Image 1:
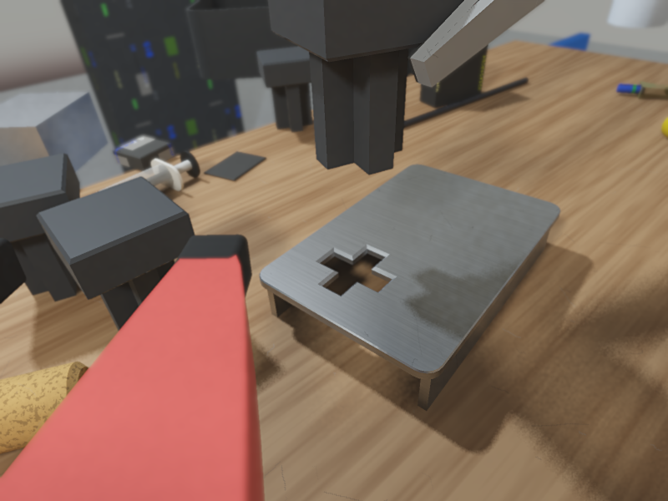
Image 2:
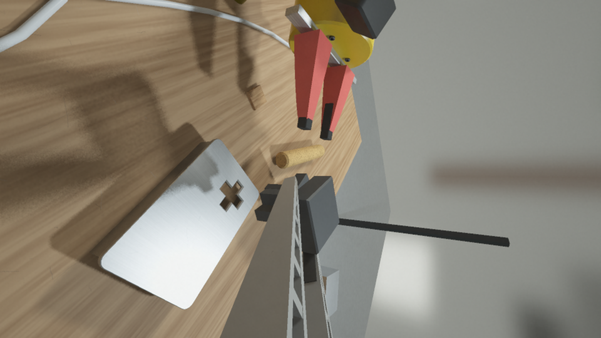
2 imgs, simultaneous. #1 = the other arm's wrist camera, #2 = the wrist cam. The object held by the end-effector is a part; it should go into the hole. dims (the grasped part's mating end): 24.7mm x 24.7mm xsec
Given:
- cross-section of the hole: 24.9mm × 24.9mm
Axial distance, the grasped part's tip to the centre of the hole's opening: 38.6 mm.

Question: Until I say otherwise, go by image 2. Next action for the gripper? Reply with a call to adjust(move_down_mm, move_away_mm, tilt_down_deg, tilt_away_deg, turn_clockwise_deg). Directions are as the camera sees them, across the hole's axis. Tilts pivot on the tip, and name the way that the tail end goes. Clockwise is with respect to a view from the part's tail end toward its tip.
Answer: adjust(-6.0, 1.9, 0, 1, -24)
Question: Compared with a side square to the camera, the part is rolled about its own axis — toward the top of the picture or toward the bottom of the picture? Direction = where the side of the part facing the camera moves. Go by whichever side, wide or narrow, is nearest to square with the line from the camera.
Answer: Down
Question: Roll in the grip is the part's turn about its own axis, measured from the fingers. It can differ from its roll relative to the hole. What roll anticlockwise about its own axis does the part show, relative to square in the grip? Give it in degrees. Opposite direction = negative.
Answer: -11
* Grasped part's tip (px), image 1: (359, 154)
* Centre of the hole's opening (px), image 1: (354, 268)
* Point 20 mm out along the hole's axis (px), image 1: (353, 219)
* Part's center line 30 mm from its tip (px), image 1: (359, 45)
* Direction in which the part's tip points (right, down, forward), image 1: [0.04, 0.79, 0.61]
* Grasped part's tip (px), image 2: (266, 206)
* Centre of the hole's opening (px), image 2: (232, 195)
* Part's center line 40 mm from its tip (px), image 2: (316, 212)
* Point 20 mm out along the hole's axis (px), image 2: (250, 196)
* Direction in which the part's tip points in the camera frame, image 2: [-0.85, 0.00, 0.53]
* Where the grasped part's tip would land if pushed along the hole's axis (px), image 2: (229, 202)
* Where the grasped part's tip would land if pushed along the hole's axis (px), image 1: (361, 257)
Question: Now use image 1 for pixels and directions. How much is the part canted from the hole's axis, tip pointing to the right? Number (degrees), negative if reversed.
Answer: -1
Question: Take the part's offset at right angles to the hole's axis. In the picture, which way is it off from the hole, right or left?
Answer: right
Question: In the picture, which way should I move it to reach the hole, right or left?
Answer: left
